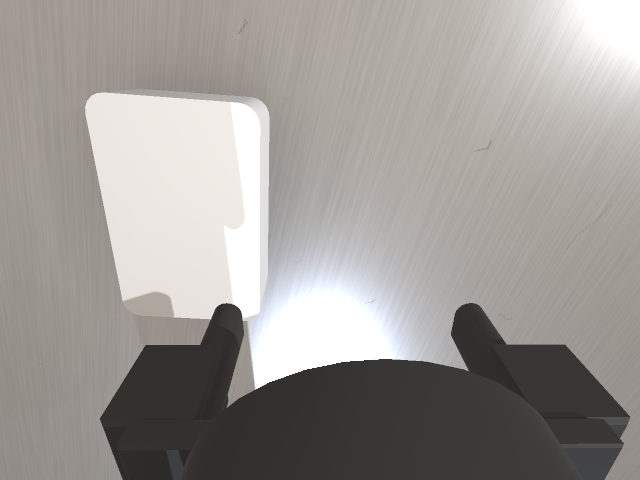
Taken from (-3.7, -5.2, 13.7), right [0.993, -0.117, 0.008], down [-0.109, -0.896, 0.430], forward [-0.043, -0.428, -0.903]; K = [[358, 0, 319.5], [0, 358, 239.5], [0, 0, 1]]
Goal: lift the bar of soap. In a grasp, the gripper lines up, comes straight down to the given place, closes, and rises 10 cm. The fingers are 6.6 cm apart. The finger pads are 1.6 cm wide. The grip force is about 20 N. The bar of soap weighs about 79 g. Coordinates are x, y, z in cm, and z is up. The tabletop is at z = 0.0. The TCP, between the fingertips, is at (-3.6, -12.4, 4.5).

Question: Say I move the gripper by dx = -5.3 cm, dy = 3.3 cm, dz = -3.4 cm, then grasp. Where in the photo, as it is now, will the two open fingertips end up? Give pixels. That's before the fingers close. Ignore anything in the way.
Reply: (101, 204) and (280, 204)

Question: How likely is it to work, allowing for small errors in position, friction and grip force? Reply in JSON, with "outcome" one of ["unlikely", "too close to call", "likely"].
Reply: {"outcome": "likely"}
